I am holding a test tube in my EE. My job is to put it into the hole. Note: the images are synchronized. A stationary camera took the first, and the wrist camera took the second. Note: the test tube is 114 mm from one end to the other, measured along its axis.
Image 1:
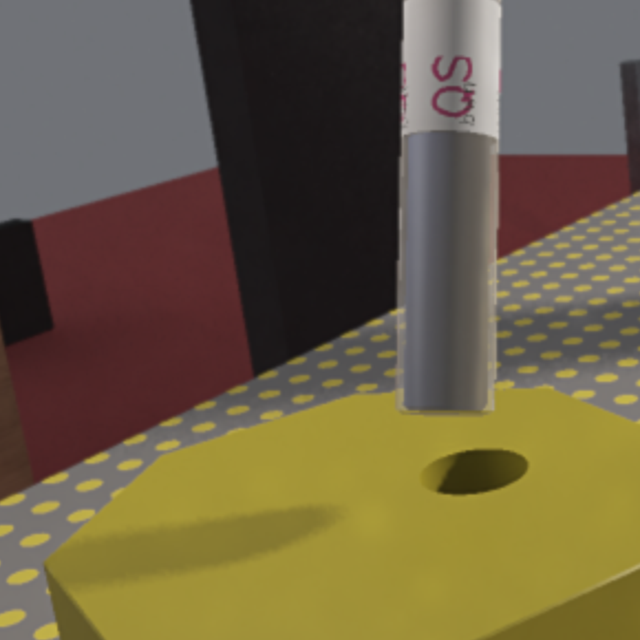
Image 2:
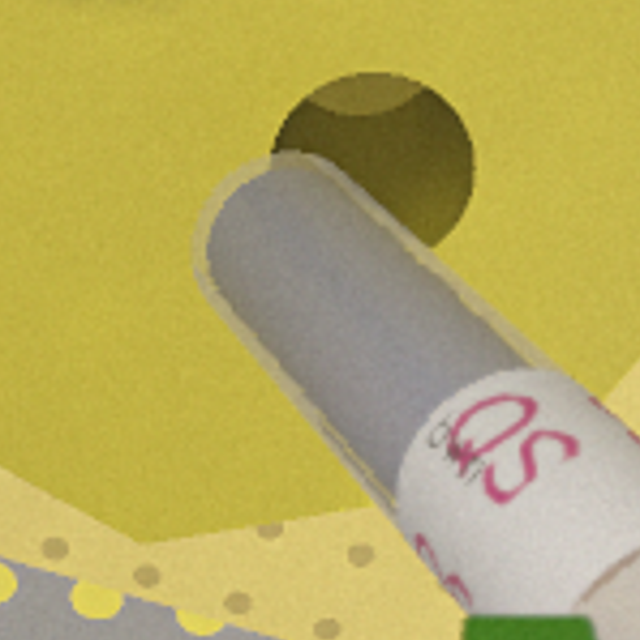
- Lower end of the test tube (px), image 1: (445, 414)
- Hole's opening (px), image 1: (474, 470)
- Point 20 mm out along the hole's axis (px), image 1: (463, 384)
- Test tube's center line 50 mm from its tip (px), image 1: (449, 173)
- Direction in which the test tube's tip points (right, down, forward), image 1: [-0.01, 1.00, -0.09]
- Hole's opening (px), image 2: (372, 173)
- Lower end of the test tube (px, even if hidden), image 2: (276, 239)
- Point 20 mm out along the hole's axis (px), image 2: (377, 243)
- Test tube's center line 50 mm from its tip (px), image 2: (469, 440)
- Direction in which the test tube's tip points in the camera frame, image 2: [-0.35, -0.52, 0.78]
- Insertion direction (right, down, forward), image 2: [0.00, -0.58, 0.82]
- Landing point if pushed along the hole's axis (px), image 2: (277, 177)
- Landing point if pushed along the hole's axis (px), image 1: (455, 492)
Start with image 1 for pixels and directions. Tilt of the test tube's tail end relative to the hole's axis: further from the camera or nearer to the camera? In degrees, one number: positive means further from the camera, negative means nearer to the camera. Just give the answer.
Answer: 19
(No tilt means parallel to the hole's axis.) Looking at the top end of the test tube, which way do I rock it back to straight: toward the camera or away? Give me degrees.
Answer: Toward the camera, 19°
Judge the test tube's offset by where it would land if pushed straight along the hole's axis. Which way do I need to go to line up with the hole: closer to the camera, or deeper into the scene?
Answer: Deeper into the scene.
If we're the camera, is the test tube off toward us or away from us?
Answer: toward us
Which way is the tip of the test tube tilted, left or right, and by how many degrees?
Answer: Left, 8 degrees
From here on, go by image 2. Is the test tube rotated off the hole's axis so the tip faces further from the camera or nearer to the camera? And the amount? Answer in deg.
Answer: 0°
